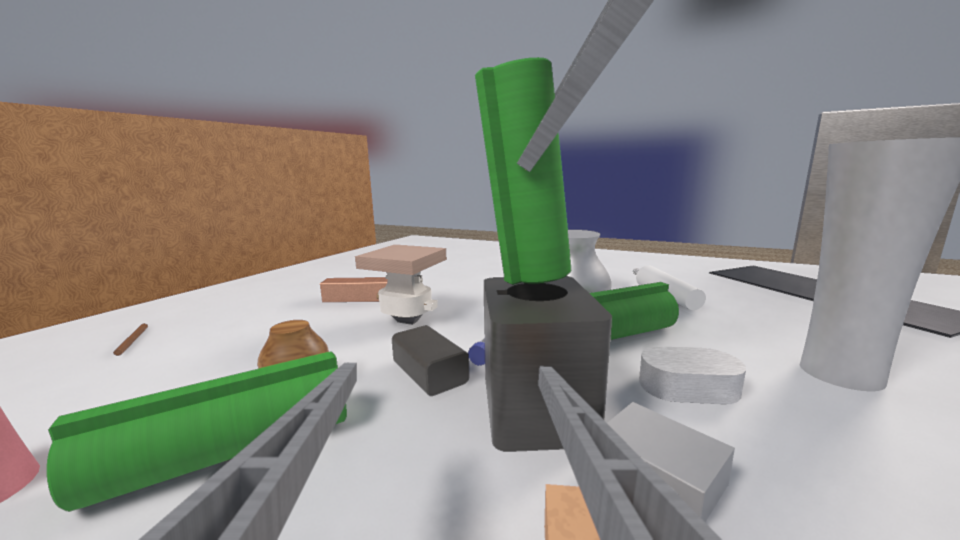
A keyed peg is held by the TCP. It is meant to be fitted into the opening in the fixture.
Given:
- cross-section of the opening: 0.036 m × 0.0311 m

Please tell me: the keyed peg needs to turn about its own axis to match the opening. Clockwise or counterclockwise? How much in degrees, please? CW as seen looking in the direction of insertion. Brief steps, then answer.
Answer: Across its bottom, its midline runs from [514, 282] to [567, 267]
Matched to the opening, that would run from [510, 279] to [573, 269]
So it's rolled about 22° counterclockwise
So: clockwise, 22°
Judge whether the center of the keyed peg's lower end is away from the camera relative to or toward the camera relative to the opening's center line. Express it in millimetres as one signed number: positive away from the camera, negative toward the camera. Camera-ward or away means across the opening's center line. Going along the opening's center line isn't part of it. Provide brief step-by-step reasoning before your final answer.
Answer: Bottom at [542, 274], opening at [536, 291]
Gap along the axis ≈ 6.9 mm
Pushed straight in, it lands at [541, 287]
Its miss has a component of 4.1 px away from the camera
Scale that way ≈ 0.58 px/mm
Offset = 4.1 / 0.58 = 7.1 mm
So: 7.1
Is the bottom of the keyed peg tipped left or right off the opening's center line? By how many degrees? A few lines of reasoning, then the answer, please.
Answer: Bottom at [542, 274]
50 mm back along its center line: [530, 177]
If it were straight, that would be at [544, 176]
The difference has a component of 13.5 px left
At about 2.06 px/mm, that's 13.5 / 2.06 = 6.6 mm
Its top leans asin(6.6 / 50) = 8° that way, so its bottom points right
So: right, 8°
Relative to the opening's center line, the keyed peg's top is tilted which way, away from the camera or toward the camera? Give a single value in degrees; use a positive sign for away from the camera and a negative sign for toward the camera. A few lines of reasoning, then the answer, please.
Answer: If it were straight, the keyed peg would be seen about 75° from end-on
It's seen about 73° from end-on
Its top leans 75 - 73 = 2° toward the camera, so its bottom points away from the camera
So: -2
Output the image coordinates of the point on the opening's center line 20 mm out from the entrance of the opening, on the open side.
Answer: [537, 252]
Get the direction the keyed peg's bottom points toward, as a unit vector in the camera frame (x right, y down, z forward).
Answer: [0.15, 0.96, 0.25]
